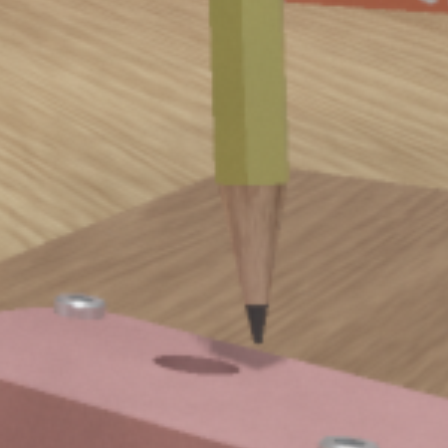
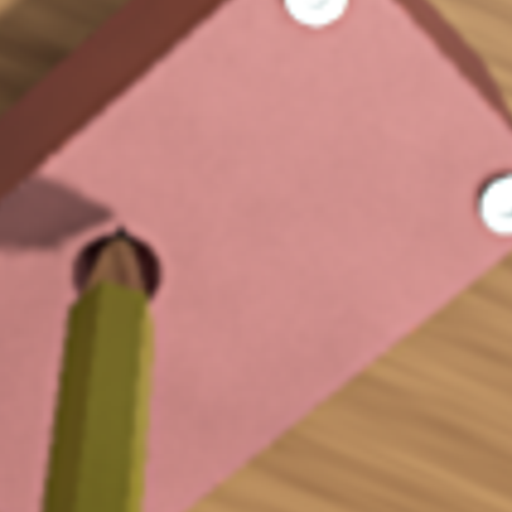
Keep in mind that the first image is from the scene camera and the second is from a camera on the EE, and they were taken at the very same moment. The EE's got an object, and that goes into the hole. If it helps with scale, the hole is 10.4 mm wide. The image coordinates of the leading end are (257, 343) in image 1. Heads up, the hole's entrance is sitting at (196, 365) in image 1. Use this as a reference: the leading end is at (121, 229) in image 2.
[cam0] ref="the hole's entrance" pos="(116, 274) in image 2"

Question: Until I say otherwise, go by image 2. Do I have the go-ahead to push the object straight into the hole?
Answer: Not yet. Tilt the object's rear end 4° right and 6° toward the camera, pivoting on its leading end. Shift the object 0.8 mm left and 7.0 mm away from the camera. Then push it straight in.
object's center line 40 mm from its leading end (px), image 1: (246, 5)
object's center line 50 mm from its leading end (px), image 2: (93, 493)
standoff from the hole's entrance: 3.2 mm
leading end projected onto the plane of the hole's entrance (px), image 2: (120, 218)
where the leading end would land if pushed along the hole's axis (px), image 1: (255, 370)
